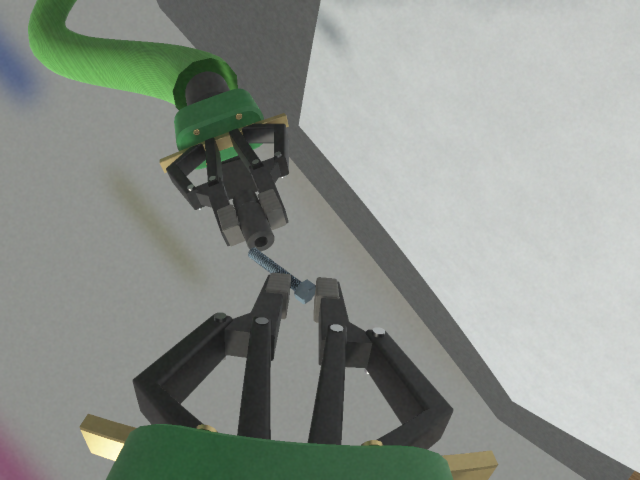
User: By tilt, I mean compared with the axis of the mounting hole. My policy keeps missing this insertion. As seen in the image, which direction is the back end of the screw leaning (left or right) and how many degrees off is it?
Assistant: Right, 27 degrees
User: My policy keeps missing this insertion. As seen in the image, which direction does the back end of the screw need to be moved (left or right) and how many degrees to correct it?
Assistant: Left, 27 degrees
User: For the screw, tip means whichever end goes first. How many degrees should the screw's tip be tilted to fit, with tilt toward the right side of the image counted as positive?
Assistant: 27°
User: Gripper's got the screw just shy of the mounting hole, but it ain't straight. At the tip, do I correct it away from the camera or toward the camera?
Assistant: Away
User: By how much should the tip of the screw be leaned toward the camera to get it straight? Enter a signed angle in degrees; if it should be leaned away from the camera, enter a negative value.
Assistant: -5°
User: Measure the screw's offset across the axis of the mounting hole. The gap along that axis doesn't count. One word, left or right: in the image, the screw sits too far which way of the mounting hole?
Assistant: left
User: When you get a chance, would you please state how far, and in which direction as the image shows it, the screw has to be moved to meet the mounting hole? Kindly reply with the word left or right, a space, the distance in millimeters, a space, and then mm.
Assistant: right 6.5 mm
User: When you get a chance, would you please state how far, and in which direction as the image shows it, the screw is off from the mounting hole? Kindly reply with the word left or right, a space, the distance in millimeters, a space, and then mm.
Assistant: left 6.5 mm
